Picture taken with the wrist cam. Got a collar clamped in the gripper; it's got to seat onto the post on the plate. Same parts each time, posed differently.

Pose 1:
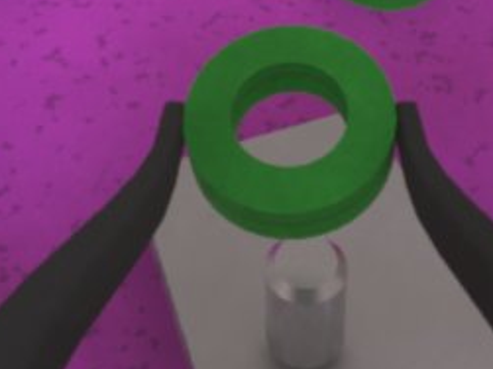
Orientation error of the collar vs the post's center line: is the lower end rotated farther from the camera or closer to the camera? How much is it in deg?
13° farther
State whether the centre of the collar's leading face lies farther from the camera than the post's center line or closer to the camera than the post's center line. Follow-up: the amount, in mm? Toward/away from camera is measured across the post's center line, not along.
1.3 mm farther
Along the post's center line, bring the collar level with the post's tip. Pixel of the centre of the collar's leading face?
[292, 254]

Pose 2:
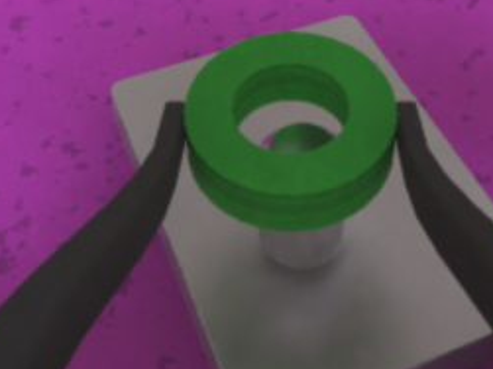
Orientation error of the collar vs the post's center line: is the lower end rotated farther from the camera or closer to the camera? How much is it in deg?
2° farther
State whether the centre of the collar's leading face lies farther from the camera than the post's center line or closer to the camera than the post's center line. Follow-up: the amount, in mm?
0.1 mm closer
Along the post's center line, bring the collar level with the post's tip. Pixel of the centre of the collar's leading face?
[290, 148]

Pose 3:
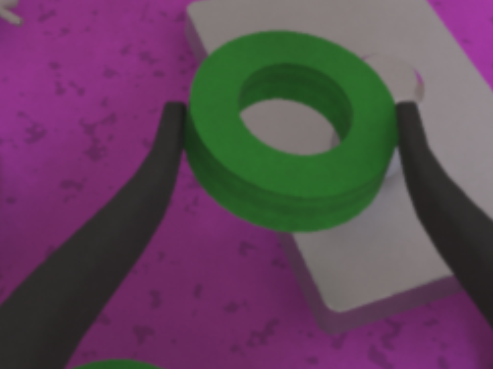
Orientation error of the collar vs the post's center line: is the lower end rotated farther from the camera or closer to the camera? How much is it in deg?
1° closer
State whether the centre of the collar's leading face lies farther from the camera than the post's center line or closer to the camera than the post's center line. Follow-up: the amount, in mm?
30.3 mm closer
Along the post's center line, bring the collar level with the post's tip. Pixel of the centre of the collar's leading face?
[280, 171]

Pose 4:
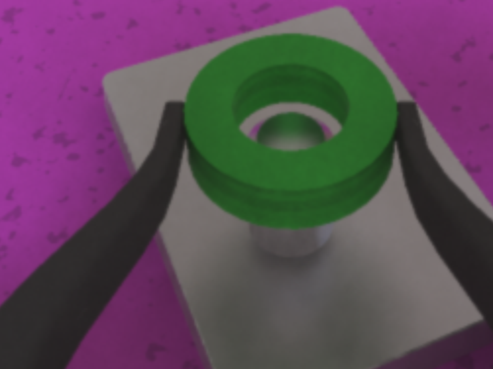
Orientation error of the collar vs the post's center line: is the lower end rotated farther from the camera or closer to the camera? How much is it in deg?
0°
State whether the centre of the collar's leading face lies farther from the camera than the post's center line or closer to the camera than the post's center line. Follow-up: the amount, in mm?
1.8 mm closer
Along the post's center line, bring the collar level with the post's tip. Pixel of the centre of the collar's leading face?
[290, 145]

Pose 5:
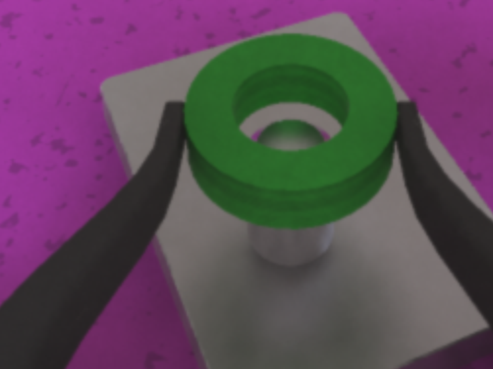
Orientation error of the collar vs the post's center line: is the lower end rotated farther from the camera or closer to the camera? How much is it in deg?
0°
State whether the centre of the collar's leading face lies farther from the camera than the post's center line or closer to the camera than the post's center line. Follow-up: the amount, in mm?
0.0 mm
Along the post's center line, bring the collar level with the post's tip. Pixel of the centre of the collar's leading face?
[290, 144]

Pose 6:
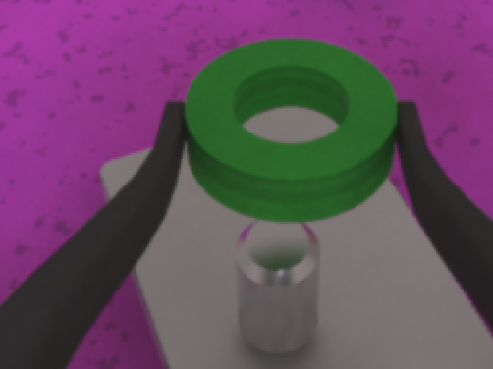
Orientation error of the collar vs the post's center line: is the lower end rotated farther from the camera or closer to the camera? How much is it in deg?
5° closer
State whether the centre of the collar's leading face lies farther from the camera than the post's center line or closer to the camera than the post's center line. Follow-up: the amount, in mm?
0.1 mm closer
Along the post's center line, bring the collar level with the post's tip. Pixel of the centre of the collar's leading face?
[290, 243]
